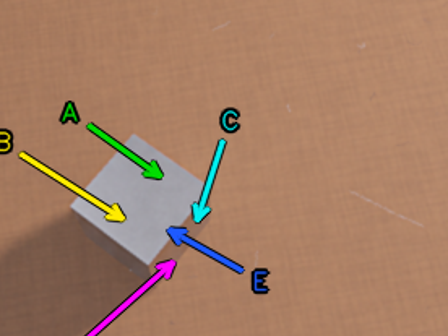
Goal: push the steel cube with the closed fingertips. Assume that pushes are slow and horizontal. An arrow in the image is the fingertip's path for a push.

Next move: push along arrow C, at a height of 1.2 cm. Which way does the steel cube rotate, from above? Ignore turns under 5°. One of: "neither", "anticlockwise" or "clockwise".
clockwise

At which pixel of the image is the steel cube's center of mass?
[144, 213]

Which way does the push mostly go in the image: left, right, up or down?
down

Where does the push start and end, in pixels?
From [222, 141] to [197, 219]
